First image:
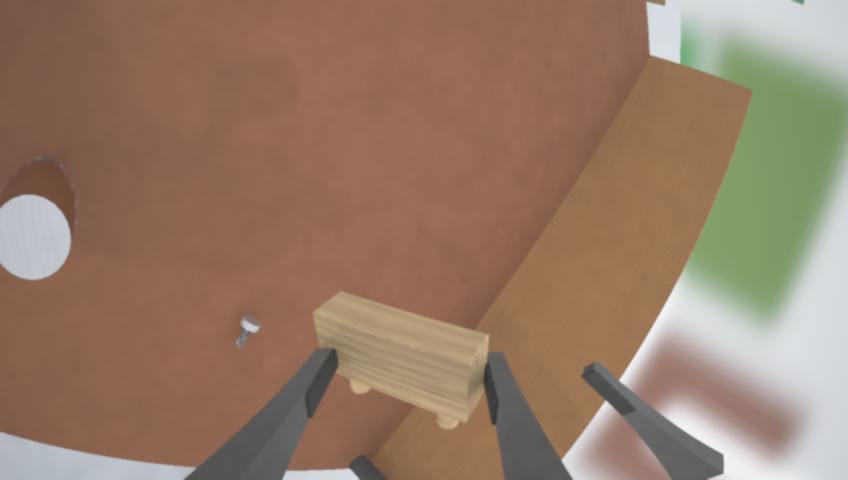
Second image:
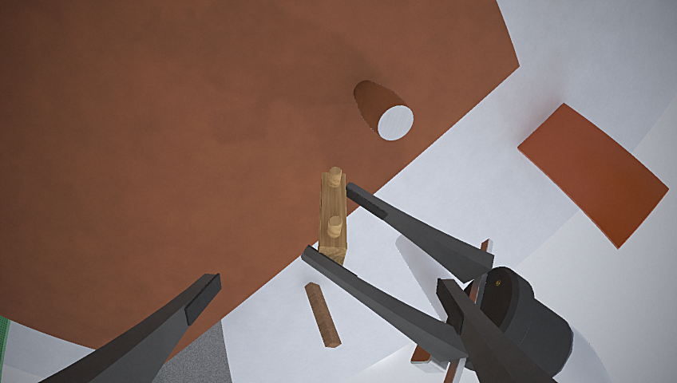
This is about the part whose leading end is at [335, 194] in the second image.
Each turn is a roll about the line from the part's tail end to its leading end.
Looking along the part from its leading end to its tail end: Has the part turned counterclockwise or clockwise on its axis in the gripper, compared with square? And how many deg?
26° counterclockwise

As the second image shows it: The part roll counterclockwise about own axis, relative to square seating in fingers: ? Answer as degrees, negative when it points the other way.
26

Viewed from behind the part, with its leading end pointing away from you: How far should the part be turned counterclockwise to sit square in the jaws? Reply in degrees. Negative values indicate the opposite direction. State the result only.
26
